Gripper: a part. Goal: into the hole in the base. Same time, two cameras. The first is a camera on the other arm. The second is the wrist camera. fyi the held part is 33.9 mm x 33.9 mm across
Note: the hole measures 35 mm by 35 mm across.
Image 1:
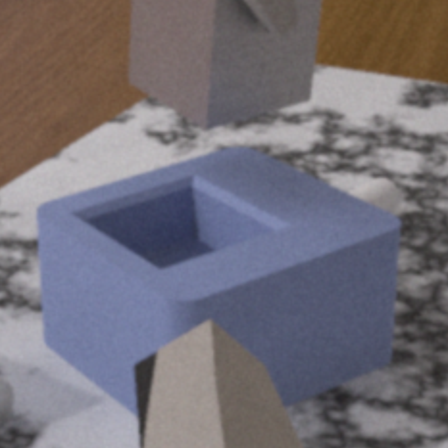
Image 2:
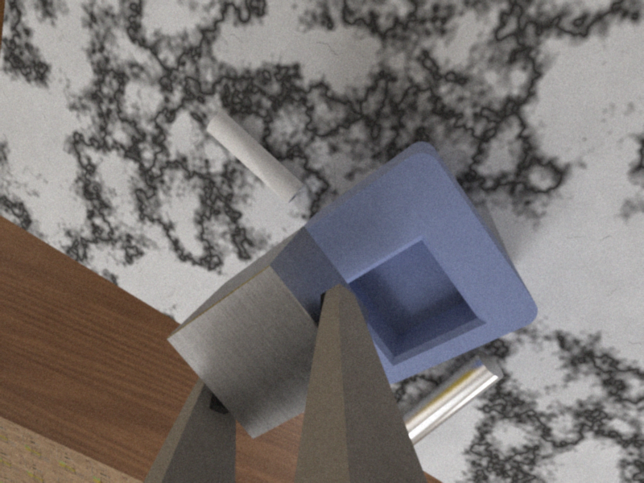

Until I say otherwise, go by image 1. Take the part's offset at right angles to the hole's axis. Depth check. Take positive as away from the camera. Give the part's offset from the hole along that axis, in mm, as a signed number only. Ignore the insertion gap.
+35.2
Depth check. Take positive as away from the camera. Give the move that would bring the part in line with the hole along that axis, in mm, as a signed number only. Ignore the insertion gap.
-35.2
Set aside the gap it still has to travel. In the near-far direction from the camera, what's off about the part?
It's too far from the camera.
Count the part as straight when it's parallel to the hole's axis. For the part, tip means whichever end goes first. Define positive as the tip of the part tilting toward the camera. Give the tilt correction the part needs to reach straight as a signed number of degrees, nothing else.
4
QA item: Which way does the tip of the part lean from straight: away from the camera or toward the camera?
The tip leans 4° away from the camera.
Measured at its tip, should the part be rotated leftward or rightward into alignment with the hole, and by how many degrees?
Rightward, 3°
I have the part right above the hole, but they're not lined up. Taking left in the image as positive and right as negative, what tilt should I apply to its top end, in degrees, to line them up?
3°
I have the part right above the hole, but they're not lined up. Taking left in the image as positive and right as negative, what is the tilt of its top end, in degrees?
-3°
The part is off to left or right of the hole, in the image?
Right
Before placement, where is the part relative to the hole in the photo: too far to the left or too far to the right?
It's too far to the right.
